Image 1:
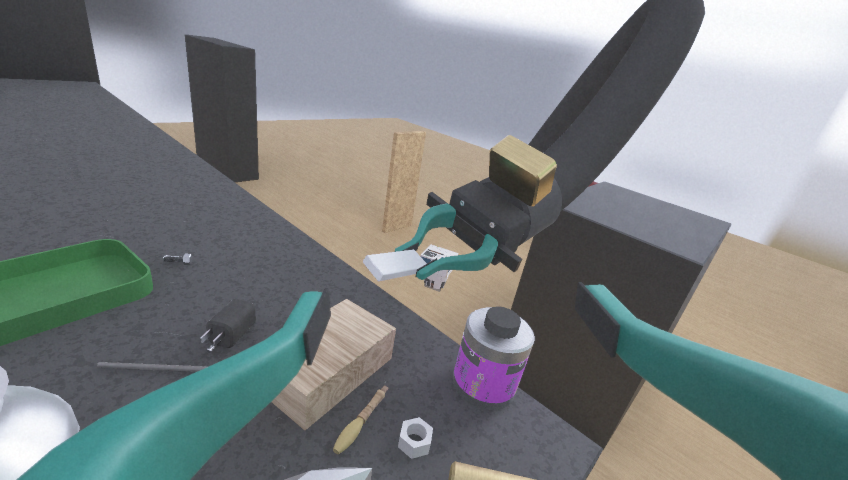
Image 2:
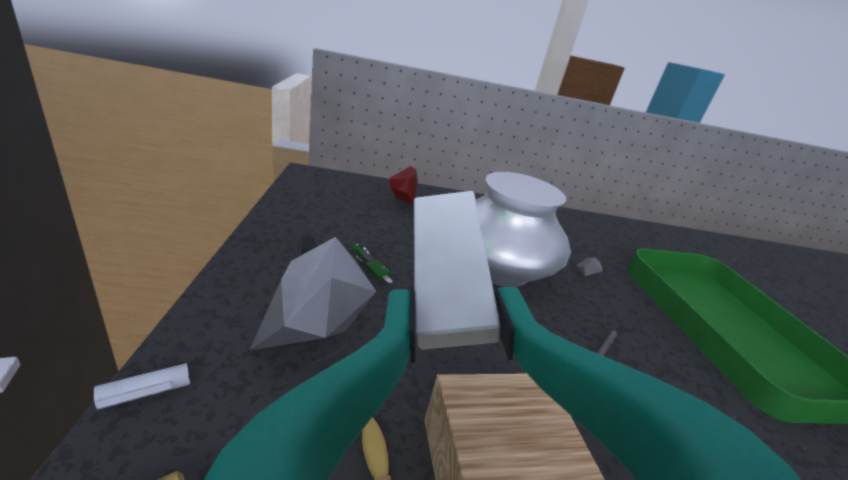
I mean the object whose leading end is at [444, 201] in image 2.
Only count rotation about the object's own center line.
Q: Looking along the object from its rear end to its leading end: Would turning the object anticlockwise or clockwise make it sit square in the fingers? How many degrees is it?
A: Clockwise, 7°
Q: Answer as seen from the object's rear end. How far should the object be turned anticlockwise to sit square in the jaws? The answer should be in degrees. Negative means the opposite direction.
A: -7
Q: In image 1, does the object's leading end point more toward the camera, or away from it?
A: Toward
